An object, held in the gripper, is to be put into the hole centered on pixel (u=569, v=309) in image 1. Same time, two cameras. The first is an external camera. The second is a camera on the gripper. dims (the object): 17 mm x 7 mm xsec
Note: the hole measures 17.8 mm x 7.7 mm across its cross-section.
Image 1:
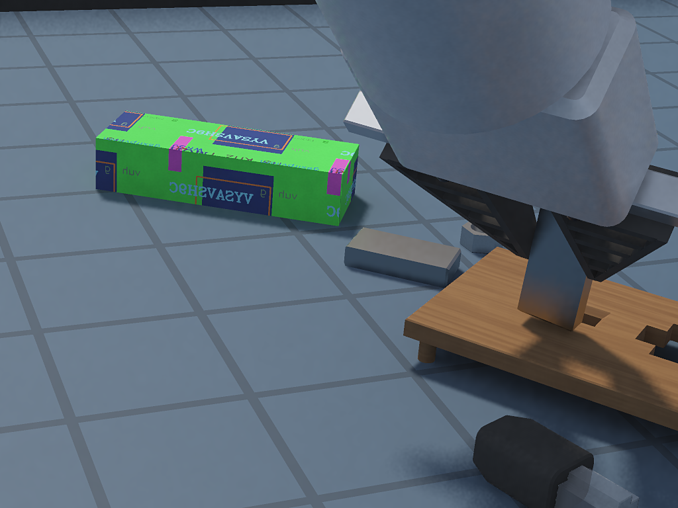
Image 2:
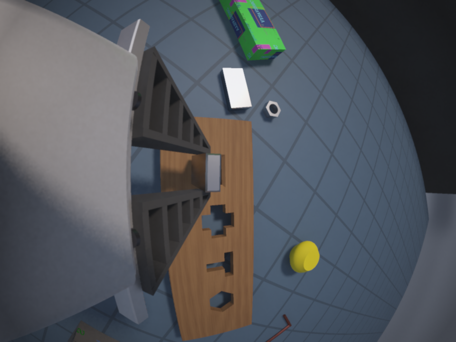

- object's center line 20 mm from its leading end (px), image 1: (564,255)
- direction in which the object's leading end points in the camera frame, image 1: [-0.13, 0.88, 0.45]
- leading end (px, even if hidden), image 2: (196,169)
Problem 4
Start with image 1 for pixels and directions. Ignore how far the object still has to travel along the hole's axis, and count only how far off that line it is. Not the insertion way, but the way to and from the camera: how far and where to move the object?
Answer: 13 mm farther from the camera
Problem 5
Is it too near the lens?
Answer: Yes
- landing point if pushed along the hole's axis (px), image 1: (547,325)
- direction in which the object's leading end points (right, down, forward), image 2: [-0.38, -0.06, 0.92]
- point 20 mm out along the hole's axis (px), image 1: (580,246)
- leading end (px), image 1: (549,317)
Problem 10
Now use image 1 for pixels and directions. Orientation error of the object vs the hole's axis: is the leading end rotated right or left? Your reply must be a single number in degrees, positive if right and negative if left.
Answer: -4
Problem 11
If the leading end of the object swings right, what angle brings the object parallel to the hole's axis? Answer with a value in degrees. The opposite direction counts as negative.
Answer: 4
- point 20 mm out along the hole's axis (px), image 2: (228,170)
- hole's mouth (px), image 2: (217,171)
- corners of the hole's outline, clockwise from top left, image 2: (211,157), (222,157), (223,184), (211,185)
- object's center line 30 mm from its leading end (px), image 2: (210,172)
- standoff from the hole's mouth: 3 mm
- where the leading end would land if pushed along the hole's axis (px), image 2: (195,169)
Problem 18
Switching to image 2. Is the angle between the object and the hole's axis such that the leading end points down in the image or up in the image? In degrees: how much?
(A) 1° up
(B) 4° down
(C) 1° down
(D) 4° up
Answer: D
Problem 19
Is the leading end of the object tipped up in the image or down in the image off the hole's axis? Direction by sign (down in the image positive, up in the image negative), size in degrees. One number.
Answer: -4
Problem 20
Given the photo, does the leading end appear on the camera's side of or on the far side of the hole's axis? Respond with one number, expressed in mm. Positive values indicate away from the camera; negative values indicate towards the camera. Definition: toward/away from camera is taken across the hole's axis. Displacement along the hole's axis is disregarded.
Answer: -14
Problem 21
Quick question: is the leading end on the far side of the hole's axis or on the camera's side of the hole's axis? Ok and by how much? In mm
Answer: camera's side, 14 mm
